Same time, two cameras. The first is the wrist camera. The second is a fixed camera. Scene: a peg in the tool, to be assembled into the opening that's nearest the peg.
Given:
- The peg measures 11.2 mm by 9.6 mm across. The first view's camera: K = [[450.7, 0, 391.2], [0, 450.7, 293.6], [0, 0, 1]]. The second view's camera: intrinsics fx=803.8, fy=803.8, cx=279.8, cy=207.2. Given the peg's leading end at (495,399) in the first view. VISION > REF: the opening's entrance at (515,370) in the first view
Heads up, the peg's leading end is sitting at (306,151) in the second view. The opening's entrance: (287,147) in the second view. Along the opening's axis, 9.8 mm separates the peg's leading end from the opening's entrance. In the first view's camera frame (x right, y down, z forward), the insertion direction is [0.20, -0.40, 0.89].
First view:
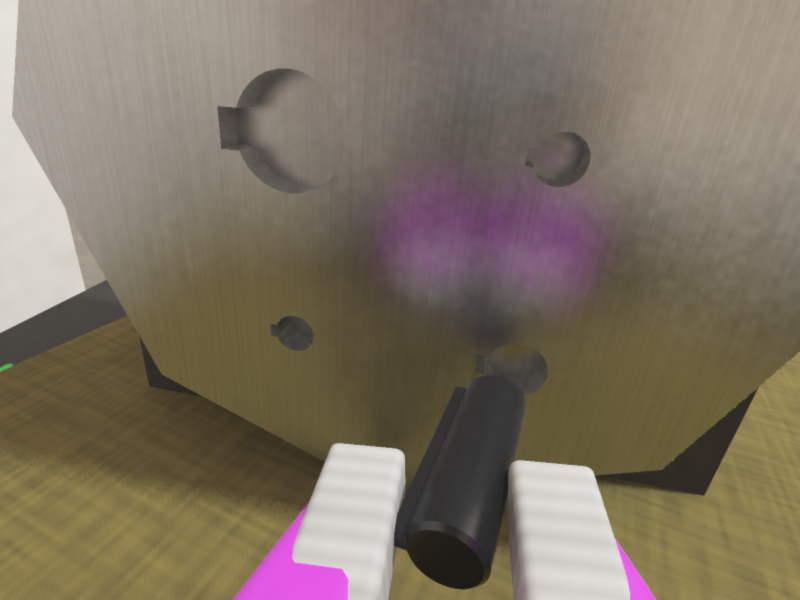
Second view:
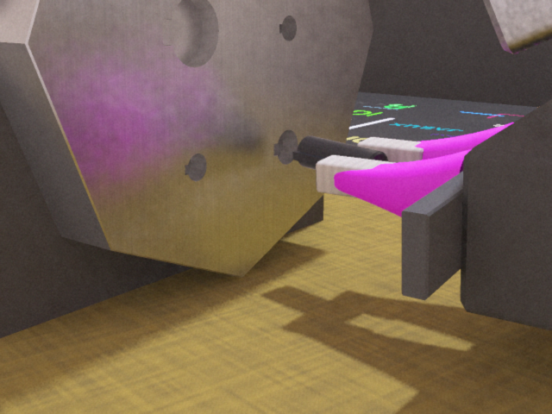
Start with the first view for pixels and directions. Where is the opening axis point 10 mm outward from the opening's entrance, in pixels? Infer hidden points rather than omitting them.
(518,405)
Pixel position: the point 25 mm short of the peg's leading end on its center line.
(453,530)
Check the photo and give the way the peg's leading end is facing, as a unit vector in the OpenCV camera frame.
[0.38, -0.40, 0.83]
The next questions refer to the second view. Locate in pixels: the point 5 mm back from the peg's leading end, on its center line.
(318,153)
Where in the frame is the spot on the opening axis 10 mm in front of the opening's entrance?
(313,150)
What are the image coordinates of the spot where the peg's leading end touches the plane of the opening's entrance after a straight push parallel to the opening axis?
(280,147)
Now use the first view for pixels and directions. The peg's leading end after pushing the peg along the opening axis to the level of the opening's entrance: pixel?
(495,365)
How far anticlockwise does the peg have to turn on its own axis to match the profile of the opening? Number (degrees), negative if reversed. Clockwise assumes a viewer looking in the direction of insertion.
-5
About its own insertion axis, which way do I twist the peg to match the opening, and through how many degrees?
Clockwise, through 5 degrees.
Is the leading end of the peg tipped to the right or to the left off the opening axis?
right
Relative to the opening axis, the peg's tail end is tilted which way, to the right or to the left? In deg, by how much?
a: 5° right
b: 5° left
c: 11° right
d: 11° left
d
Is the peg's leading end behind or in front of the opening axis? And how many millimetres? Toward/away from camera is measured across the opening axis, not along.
in front, 1.2 mm
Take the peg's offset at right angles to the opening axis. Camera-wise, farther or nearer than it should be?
Nearer
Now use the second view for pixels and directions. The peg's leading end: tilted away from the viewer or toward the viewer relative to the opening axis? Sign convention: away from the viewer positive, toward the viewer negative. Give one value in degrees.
+10
